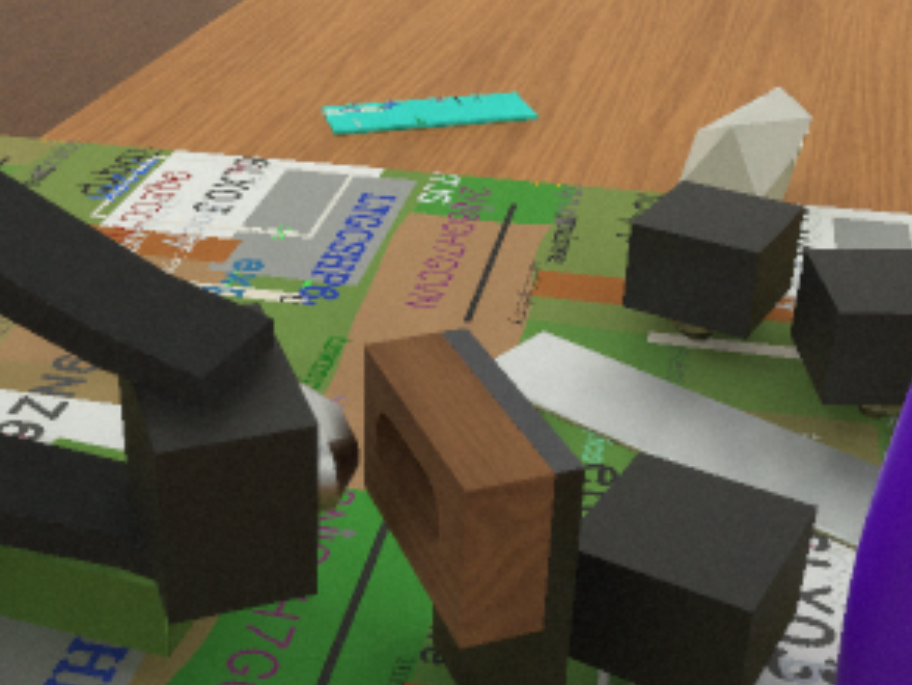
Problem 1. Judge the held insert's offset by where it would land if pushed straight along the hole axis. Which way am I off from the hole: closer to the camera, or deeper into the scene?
Deeper into the scene.
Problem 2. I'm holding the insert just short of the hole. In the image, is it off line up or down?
up
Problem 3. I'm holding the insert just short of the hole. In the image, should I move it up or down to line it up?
down
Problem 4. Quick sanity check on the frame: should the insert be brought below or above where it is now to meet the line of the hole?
Below
